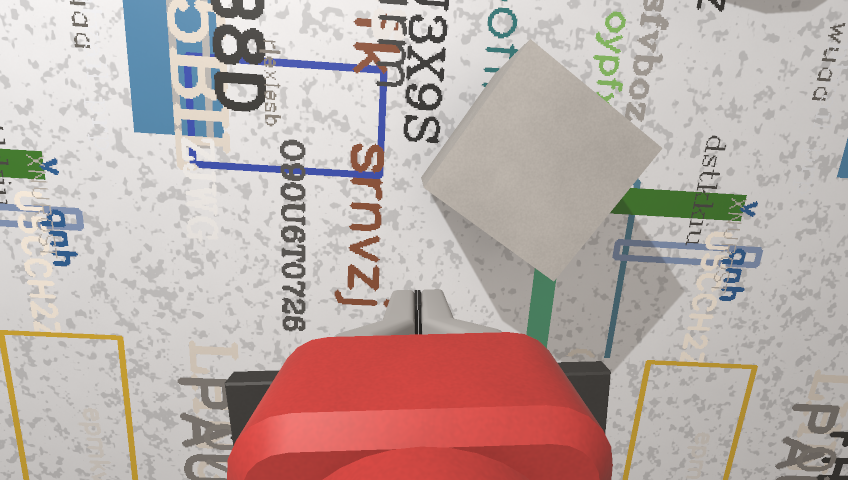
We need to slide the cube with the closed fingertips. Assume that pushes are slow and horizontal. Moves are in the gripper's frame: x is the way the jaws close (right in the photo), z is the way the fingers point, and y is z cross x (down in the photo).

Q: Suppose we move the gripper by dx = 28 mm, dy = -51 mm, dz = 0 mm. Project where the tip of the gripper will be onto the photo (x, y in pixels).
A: [490, 186]

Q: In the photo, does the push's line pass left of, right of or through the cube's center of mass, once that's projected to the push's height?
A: Left of it

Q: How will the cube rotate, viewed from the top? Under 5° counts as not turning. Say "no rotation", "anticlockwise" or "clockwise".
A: clockwise

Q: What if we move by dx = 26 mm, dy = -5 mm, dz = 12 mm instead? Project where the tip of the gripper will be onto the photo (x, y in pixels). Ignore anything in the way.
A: [476, 291]

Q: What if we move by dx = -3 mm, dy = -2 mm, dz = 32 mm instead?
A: [411, 286]

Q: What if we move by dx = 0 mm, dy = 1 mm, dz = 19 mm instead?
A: [417, 301]

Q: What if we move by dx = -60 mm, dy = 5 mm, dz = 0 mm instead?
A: [270, 331]
